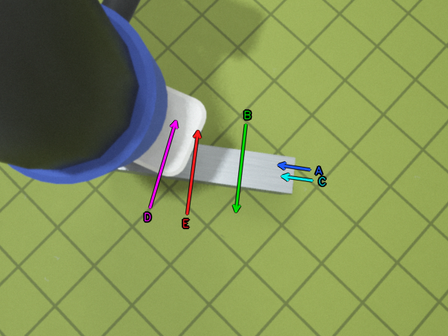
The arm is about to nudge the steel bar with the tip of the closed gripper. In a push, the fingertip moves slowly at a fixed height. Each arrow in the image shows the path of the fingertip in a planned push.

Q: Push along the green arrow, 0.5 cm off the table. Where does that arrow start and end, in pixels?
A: From [245, 124] to [236, 211]

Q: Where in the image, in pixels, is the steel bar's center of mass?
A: [197, 164]

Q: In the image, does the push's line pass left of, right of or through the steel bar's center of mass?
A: Right of it

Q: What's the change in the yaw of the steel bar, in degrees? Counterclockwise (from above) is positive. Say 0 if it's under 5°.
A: -43
